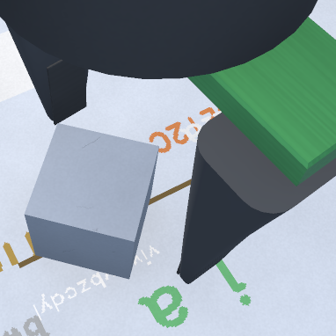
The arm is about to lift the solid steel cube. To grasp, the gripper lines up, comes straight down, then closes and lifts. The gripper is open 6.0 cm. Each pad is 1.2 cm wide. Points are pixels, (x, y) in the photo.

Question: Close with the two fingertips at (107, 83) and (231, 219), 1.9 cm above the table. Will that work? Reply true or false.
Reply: false
